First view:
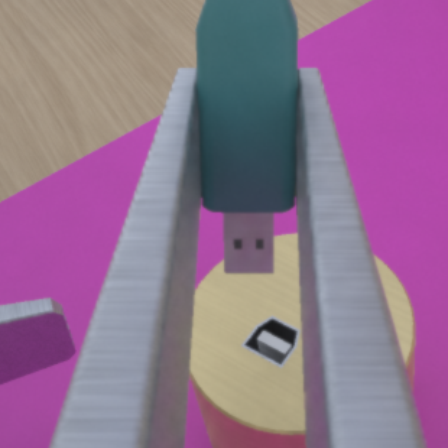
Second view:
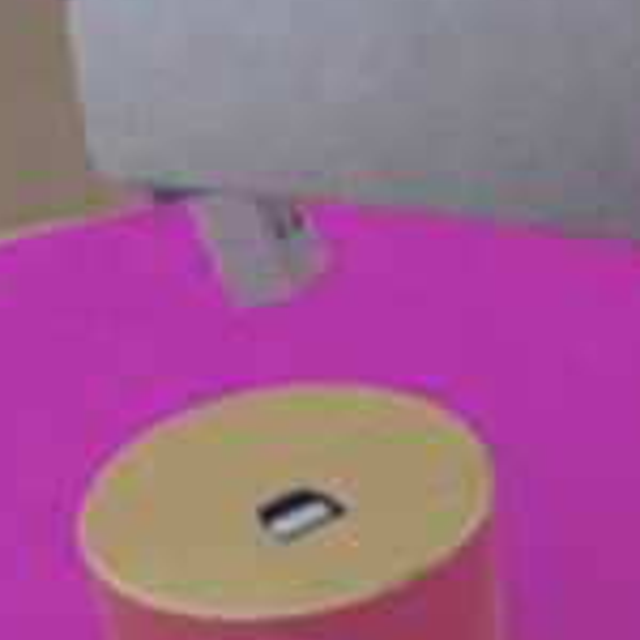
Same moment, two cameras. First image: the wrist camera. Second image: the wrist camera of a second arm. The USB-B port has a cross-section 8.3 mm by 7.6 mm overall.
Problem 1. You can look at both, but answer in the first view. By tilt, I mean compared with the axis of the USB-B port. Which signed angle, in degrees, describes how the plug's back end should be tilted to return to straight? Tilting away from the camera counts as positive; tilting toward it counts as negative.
-18°

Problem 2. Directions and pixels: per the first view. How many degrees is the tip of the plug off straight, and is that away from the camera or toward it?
18°, toward the camera

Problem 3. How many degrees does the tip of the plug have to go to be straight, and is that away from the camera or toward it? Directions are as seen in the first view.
18°, away from the camera

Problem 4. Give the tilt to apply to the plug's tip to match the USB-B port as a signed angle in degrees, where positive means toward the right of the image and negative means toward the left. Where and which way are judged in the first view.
+9°

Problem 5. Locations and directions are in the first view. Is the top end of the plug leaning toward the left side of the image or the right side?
Right side

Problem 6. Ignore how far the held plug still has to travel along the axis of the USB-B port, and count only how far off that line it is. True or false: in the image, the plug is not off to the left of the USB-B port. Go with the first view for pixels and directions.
False

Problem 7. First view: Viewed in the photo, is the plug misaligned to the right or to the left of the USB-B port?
Left

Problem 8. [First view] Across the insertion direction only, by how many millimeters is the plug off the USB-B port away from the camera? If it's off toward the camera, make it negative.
-2 mm

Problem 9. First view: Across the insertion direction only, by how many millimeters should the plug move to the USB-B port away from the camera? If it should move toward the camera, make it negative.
+2 mm

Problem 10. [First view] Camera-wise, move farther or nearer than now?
Farther

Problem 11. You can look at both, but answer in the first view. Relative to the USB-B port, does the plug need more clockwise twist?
Yes.
